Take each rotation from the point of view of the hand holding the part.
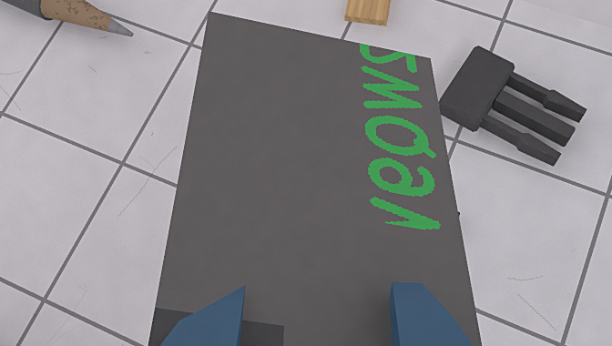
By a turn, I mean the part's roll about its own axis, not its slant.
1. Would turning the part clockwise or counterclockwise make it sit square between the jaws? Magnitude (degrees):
counterclockwise, 15°
